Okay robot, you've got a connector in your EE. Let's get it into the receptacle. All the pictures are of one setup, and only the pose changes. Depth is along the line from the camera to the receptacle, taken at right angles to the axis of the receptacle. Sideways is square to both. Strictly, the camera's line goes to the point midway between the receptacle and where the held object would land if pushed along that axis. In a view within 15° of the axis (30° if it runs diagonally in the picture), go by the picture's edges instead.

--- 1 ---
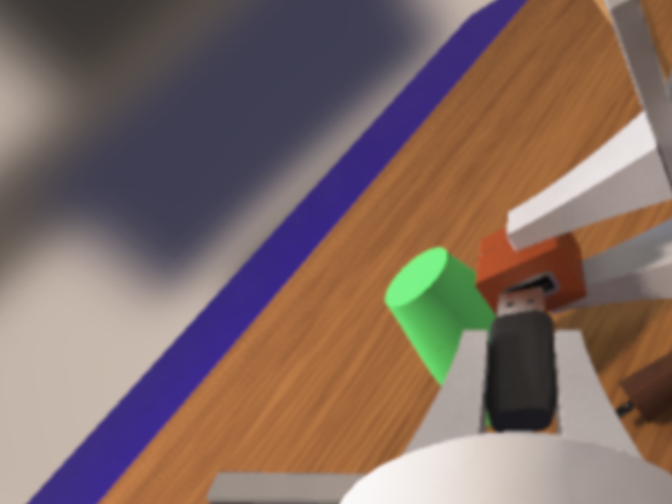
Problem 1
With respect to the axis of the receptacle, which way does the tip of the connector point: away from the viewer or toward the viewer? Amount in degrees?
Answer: 0 deg
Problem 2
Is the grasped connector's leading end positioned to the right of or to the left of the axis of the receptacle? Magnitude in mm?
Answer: 2 mm left
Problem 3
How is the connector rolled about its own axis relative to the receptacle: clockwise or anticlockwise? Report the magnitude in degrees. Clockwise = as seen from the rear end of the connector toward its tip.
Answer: 17 deg clockwise
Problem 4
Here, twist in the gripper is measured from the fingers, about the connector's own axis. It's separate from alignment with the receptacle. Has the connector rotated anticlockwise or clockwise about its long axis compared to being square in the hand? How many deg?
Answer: 12 deg anticlockwise

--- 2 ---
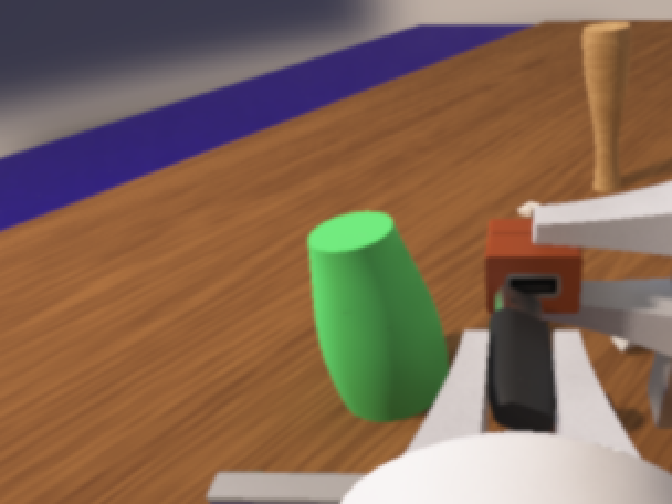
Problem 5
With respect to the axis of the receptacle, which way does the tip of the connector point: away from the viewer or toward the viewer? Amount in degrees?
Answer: 3 deg toward
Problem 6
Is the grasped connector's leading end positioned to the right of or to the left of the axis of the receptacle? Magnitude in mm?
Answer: 4 mm left
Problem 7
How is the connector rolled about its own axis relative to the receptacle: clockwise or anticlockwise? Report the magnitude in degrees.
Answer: 28 deg clockwise
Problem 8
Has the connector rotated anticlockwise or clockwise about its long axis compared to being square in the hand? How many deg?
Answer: 28 deg clockwise

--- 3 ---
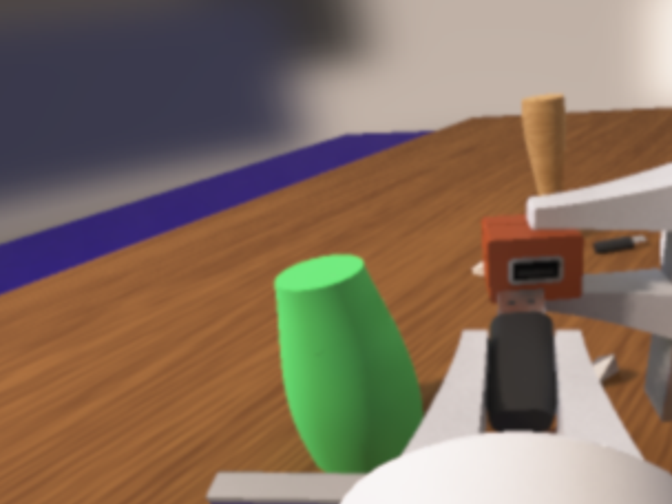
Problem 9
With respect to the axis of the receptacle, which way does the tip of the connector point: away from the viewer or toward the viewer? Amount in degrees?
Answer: 11 deg toward
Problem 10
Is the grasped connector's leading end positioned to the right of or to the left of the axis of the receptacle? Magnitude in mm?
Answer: 6 mm left
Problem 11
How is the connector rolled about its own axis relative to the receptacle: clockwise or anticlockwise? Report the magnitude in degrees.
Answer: 5 deg anticlockwise
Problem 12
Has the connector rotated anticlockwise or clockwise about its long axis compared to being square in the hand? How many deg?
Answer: 5 deg anticlockwise
